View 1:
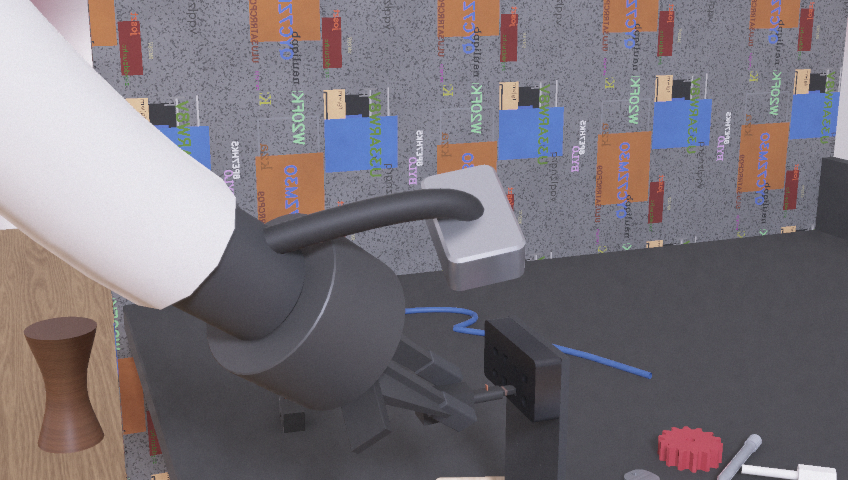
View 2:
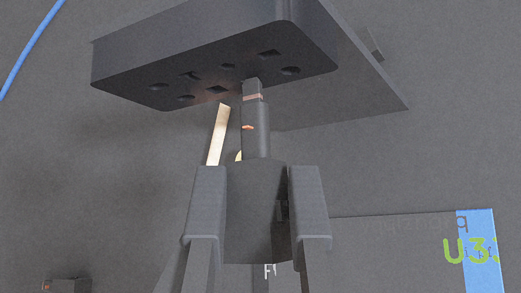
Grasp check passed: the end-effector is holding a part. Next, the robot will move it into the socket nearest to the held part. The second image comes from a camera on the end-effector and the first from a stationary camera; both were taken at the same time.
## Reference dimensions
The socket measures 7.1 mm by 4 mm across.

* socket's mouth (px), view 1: [514, 391]
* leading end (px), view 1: [514, 389]
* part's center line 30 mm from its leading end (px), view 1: [466, 398]
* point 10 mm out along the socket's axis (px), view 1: [498, 393]
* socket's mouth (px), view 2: [251, 80]
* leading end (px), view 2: [252, 79]
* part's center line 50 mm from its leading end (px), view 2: [259, 230]
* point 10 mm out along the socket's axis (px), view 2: [252, 108]
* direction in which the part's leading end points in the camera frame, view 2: [-0.05, -0.98, 0.17]
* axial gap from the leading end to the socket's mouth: 1 mm
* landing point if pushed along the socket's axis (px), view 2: [252, 77]
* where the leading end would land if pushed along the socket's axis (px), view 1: [515, 389]
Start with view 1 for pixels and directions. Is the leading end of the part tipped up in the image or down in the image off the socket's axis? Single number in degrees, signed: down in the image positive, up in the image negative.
-3
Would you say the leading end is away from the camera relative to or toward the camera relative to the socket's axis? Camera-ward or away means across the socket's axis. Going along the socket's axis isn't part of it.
toward
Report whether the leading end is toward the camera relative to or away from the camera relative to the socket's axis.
toward
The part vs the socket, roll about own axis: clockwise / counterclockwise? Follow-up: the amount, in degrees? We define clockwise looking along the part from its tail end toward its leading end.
clockwise, 1 deg
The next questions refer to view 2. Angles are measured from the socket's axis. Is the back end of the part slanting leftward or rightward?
It slants rightward.
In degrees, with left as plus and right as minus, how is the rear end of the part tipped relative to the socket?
-2°
